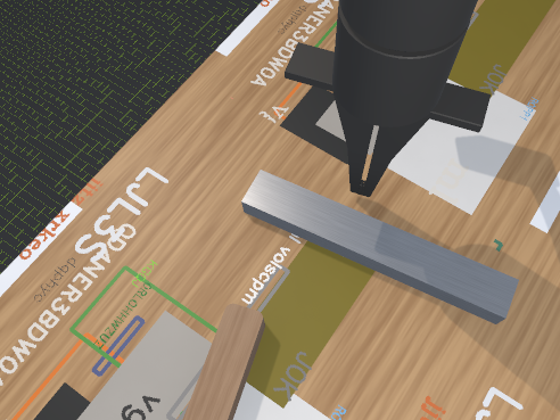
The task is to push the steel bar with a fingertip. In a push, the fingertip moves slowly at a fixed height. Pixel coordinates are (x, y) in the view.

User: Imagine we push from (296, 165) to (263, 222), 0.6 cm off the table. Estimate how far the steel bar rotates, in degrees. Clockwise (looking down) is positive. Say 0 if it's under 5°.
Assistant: -17
